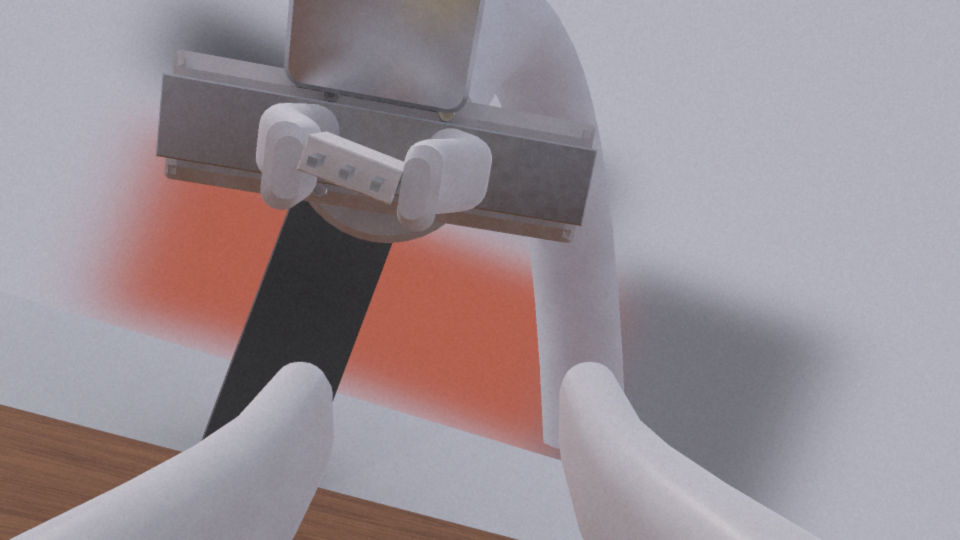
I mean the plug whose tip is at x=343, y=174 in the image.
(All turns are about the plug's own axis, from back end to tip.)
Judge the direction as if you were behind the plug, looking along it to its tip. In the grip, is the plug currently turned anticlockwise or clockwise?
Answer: Anticlockwise

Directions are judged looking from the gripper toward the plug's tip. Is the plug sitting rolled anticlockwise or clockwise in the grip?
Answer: Anticlockwise
